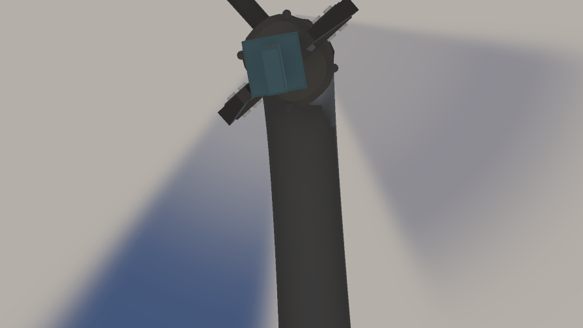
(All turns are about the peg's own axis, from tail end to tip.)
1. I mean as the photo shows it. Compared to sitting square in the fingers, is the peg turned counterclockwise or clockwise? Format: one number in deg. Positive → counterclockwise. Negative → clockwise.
-32
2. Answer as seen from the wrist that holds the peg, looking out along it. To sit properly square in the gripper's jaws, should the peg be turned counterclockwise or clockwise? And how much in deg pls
Clockwise, 32 degrees
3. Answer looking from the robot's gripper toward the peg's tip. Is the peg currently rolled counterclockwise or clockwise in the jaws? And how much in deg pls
Counterclockwise, 32 degrees
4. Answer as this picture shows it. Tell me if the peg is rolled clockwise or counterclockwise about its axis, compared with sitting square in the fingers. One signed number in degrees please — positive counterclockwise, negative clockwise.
-32
